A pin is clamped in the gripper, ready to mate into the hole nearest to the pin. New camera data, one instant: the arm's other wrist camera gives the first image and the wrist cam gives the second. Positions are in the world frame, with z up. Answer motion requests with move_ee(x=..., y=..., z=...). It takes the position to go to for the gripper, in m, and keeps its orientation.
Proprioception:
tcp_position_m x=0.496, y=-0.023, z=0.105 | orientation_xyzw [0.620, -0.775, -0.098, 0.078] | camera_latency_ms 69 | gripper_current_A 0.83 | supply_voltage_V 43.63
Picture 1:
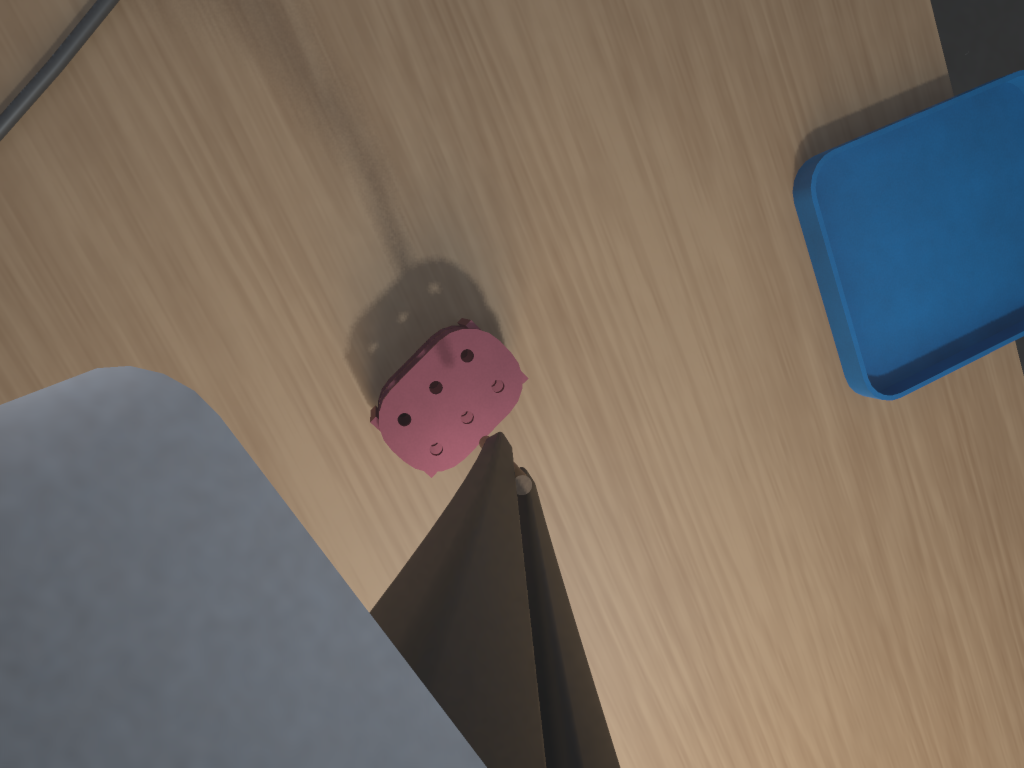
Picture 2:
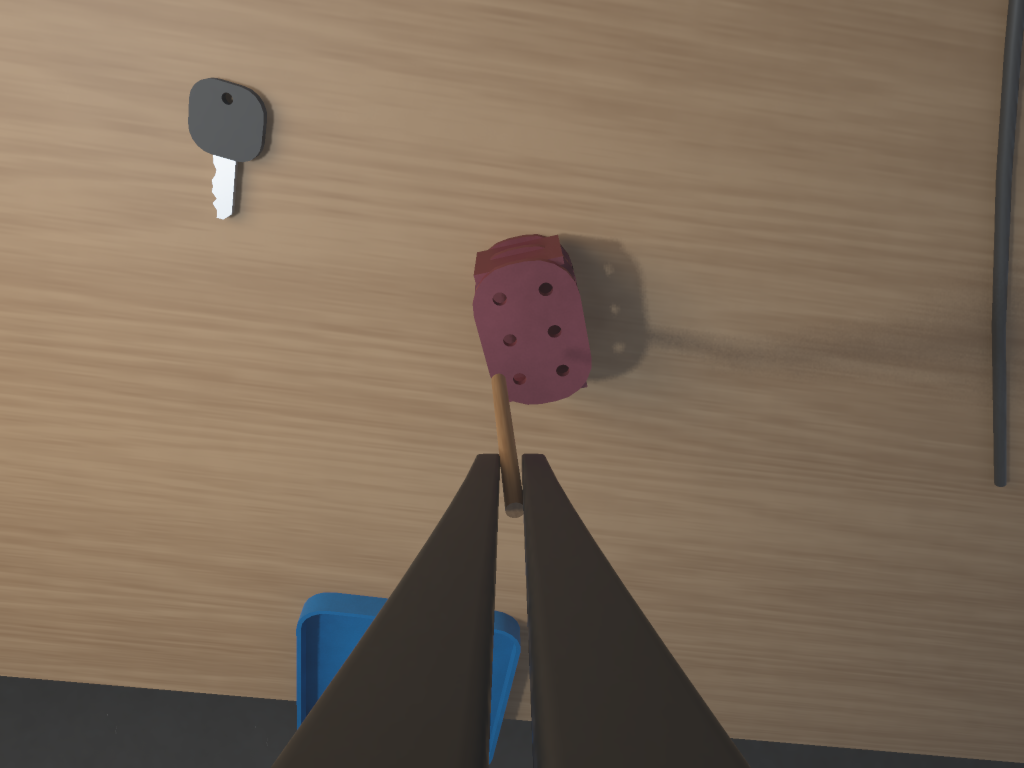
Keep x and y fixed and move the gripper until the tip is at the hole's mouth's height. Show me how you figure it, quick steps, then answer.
Now at x=0.496, y=-0.023, z=0.105
Move by x=0.000, y=0.000, z=-0.030
x: 0.496 + 0.000 = 0.496
y: -0.023 + 0.000 = -0.023
z: 0.105 - 0.030 = 0.075
So: move_ee(x=0.496, y=-0.023, z=0.075)
